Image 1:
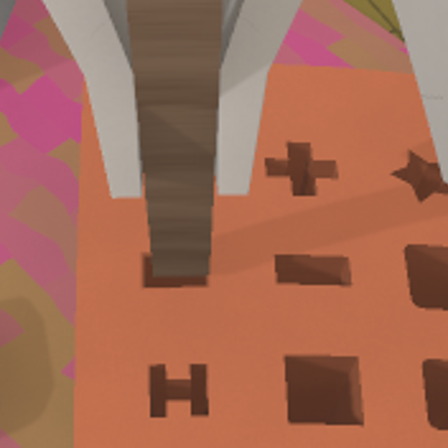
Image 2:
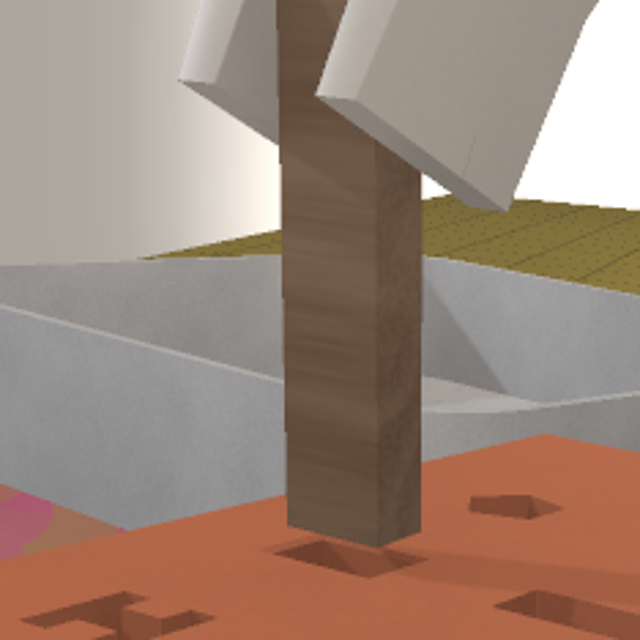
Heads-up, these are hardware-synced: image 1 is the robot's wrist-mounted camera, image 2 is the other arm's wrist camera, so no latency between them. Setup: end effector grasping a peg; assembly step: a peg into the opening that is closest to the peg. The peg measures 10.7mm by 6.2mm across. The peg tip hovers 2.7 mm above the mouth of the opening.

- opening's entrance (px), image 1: (175, 269)
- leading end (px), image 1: (180, 262)
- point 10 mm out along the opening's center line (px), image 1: (174, 242)
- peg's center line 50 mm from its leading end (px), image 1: (177, 101)
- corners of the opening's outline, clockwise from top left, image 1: (143, 254), (205, 253), (207, 285), (144, 286)
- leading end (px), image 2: (354, 528)
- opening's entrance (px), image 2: (344, 554)
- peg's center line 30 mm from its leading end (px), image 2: (351, 206)
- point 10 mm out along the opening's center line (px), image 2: (347, 450)
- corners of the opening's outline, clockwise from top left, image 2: (265, 549), (322, 534), (422, 559), (367, 576)
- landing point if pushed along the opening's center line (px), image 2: (353, 557)
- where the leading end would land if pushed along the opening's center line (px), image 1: (181, 269)

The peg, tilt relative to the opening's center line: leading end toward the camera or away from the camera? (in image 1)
away

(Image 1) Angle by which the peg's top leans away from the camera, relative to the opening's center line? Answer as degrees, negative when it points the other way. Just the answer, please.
-4

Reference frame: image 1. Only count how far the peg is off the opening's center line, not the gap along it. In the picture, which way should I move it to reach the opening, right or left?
left

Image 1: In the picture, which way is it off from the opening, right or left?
right

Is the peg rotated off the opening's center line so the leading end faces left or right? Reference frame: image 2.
right

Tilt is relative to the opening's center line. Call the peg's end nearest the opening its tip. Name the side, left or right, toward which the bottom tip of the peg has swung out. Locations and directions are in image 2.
right
